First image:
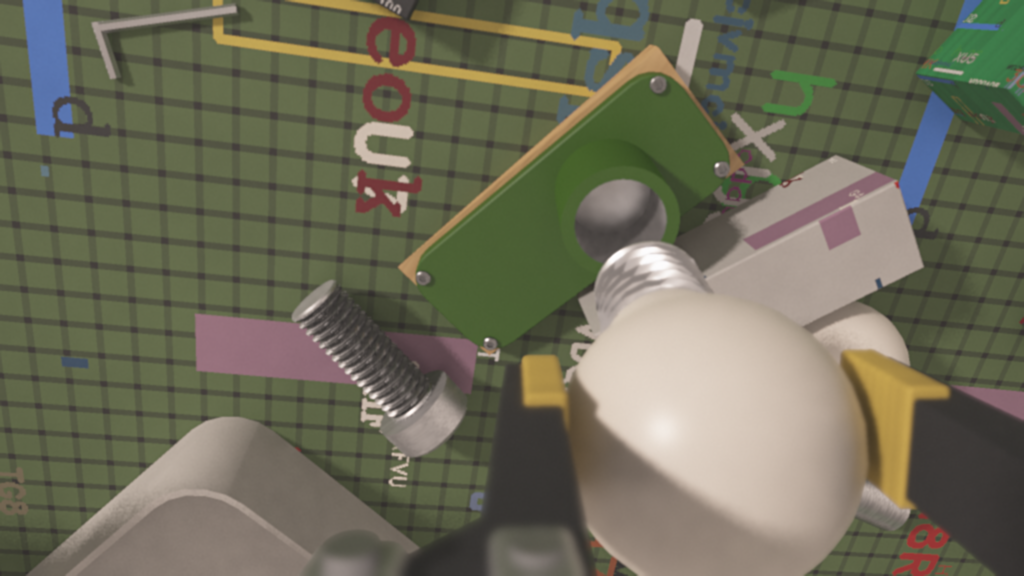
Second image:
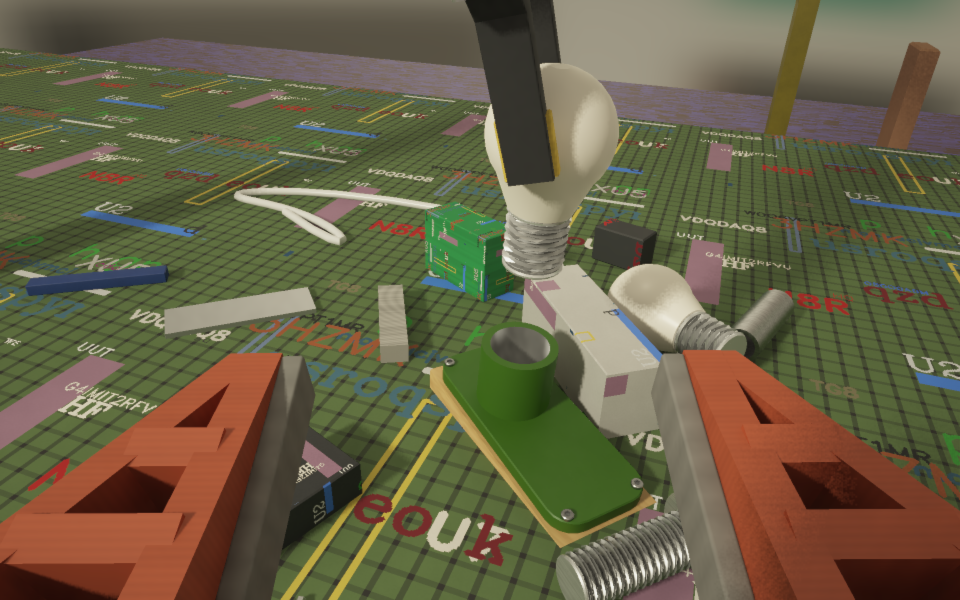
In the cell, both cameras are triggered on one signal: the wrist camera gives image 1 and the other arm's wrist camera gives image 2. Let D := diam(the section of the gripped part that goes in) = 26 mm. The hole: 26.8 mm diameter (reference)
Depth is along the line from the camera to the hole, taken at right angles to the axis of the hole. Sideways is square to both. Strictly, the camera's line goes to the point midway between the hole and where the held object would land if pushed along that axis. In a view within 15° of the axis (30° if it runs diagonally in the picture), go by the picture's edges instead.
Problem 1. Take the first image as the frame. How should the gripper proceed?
It's lined up and straight, so push it straight in.
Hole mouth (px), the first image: (620, 223)
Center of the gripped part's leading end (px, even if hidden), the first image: (646, 288)
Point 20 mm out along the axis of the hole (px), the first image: (631, 251)
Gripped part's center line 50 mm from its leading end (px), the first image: (696, 417)
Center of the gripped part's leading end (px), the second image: (531, 264)
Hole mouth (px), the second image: (520, 344)
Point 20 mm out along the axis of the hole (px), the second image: (525, 308)
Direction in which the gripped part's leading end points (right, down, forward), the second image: [-0.08, 0.82, 0.57]
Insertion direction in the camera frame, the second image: [-0.08, 0.82, 0.56]
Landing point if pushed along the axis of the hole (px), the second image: (520, 344)
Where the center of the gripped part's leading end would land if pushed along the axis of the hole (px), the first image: (620, 224)
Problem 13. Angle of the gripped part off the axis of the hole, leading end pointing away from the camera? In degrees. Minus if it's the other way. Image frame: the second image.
0
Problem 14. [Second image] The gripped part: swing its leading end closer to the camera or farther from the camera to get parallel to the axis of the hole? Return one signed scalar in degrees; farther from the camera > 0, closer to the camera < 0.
0
